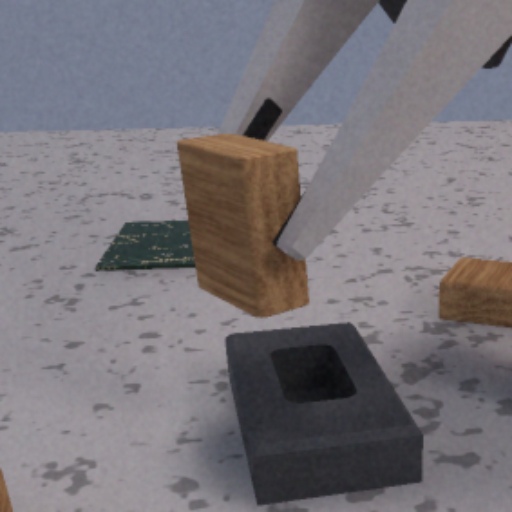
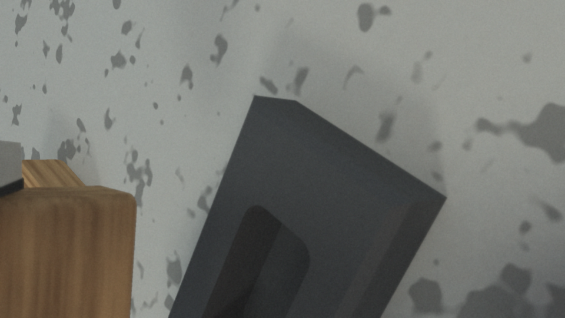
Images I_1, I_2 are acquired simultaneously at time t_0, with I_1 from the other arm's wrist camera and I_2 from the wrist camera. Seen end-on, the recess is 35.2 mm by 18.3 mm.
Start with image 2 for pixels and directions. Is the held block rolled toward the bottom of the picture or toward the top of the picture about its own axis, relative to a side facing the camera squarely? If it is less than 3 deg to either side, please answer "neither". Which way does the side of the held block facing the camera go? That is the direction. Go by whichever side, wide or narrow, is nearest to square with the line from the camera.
Down
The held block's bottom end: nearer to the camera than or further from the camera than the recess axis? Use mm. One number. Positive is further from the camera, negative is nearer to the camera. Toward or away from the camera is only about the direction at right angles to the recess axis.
10.1
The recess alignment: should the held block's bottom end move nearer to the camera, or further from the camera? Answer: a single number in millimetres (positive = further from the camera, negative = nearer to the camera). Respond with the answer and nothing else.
-10.1
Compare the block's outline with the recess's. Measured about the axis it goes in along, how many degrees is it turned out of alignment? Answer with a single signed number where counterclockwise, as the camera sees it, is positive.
+24 degrees
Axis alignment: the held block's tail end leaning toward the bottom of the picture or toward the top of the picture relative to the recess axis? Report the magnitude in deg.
1 deg up
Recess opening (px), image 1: (311, 371)
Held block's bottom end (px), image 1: (252, 294)
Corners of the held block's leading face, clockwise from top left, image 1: (195, 286), (245, 273), (313, 304), (259, 320)
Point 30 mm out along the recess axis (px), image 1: (305, 260)
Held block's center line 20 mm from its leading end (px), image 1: (242, 212)
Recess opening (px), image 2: (249, 297)
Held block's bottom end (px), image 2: (110, 277)
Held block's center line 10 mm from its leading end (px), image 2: (54, 286)
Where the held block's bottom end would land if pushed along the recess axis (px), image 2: (206, 258)
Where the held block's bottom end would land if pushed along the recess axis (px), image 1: (259, 378)
